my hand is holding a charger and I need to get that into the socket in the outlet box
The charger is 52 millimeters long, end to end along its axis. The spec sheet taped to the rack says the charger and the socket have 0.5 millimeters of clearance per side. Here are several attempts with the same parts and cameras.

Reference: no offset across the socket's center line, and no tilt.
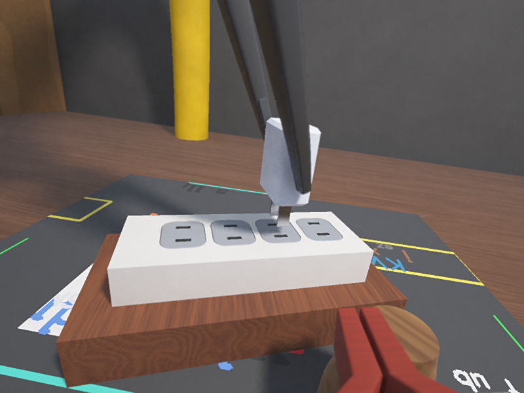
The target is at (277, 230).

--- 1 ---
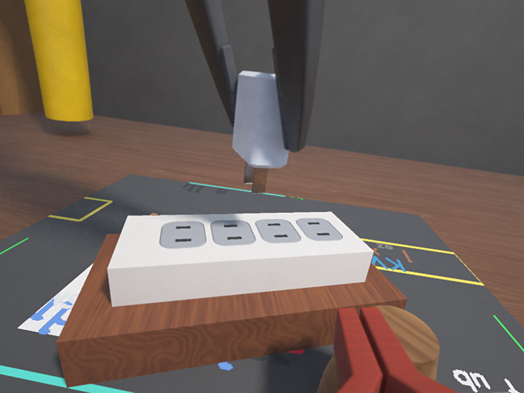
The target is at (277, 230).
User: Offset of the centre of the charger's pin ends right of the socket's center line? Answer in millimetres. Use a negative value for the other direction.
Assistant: -15
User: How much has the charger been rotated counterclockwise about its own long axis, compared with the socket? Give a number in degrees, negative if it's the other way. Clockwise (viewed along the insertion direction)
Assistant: +6.5
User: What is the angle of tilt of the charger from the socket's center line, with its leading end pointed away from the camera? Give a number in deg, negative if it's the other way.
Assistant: +0.7
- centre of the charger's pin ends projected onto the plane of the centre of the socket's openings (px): (249, 233)

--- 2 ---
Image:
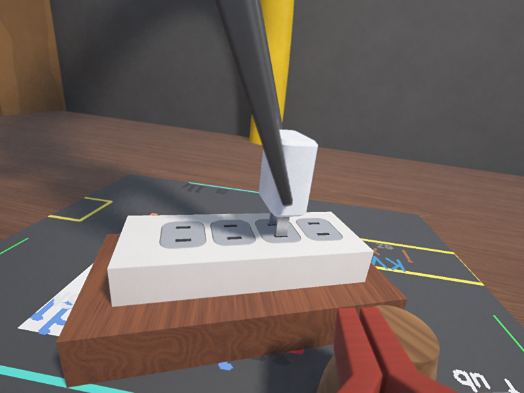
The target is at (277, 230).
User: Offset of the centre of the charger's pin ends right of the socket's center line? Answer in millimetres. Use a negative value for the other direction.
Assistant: 0
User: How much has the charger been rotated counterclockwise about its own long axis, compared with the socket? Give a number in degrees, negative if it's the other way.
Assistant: 0.0
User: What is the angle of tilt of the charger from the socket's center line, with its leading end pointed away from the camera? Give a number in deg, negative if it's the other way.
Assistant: +0.1
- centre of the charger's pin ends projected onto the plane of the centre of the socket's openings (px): (277, 230)

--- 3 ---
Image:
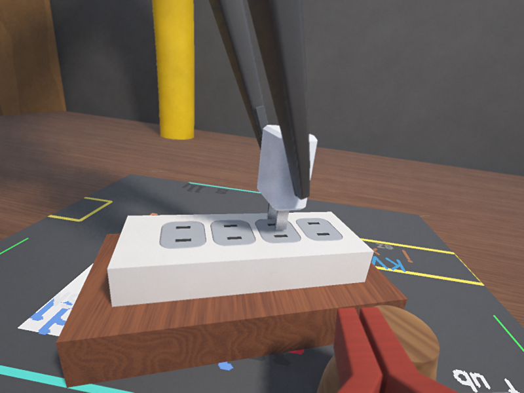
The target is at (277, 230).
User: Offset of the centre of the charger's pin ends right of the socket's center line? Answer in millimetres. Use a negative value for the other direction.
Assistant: -1
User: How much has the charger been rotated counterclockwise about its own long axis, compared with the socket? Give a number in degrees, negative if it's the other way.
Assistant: +4.0
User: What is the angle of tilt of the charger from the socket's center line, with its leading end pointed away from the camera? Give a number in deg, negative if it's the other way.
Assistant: 0.0
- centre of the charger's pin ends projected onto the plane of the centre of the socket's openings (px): (275, 226)

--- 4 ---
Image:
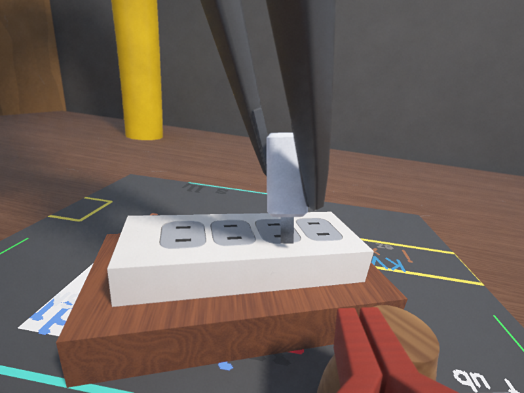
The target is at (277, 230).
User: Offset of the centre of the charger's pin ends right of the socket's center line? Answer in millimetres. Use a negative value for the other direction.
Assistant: +6
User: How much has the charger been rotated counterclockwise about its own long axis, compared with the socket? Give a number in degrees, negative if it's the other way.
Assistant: -19.8
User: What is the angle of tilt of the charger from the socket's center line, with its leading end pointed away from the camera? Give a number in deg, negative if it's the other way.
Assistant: -11.8
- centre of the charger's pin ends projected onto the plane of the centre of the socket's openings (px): (286, 242)
